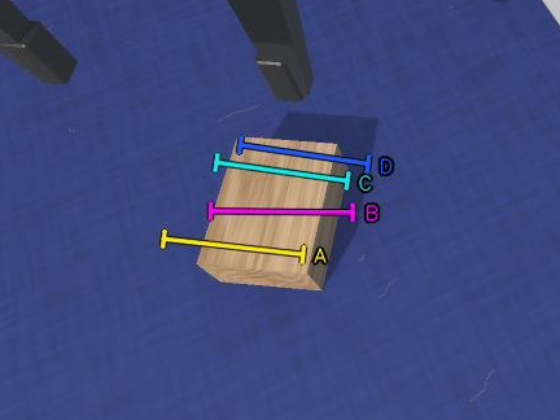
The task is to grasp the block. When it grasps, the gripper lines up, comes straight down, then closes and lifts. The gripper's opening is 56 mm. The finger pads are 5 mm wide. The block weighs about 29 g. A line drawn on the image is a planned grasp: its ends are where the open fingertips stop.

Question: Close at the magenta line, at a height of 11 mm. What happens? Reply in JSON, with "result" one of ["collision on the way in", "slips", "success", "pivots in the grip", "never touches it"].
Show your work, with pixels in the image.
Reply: Open fingertips: (210, 211) and (352, 212)
Way in: clear.
The fingers overlap it by 13 mm from their tips.
Width at the pads: 40 mm
Once gripped, the pads press on it head-on.
Weight: about 29 g
Center of mass: (279, 212), 1 mm horizontally from the middle of where it's gripped
The pads can hold that.
Answer: {"result": "success"}
